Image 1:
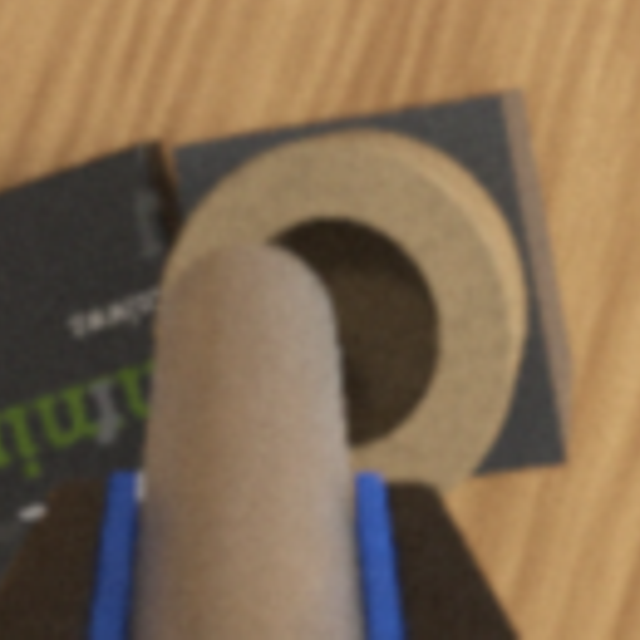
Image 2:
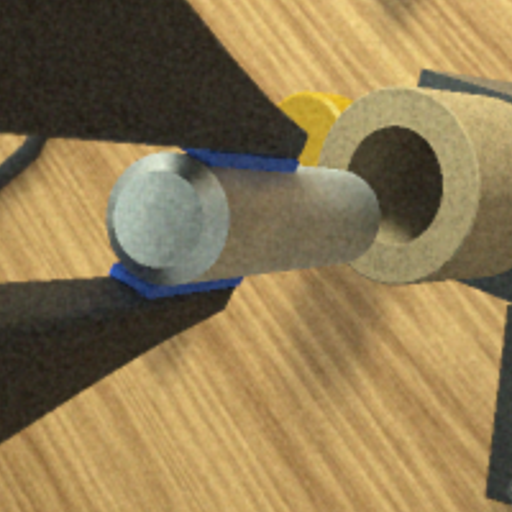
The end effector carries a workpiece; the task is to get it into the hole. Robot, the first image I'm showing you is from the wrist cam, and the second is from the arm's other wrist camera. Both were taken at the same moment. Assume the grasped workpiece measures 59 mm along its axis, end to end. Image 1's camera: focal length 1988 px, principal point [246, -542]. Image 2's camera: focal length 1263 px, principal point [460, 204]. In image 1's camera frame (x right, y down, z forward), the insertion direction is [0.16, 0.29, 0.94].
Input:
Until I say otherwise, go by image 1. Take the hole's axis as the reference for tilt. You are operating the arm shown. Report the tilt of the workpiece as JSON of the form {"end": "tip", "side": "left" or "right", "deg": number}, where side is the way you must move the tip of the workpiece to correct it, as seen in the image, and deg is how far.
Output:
{"end": "tip", "side": "right", "deg": 9}
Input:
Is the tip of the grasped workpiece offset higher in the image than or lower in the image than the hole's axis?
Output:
Higher
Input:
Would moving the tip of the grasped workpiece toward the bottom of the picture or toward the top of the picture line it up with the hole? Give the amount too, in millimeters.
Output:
Down, 1.7 mm
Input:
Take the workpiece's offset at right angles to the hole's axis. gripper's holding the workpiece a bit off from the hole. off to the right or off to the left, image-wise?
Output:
to the left
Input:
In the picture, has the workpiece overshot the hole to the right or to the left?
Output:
It has overshot to the left.
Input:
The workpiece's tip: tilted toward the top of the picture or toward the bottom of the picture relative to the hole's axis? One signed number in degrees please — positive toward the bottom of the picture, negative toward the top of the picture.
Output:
-17
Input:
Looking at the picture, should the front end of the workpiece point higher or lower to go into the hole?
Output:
lower
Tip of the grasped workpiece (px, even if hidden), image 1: [246, 320]
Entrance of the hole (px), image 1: [333, 331]
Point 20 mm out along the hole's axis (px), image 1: [301, 365]
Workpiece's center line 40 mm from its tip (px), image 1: [246, 602]
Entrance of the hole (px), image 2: [393, 185]
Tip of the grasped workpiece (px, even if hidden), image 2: [338, 217]
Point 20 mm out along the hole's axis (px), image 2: [310, 184]
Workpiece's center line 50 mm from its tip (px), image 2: [196, 218]
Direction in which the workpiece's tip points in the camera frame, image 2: [0.22, 0.01, 0.97]
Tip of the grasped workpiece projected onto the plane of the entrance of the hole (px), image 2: [371, 216]
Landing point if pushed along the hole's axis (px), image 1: [261, 308]
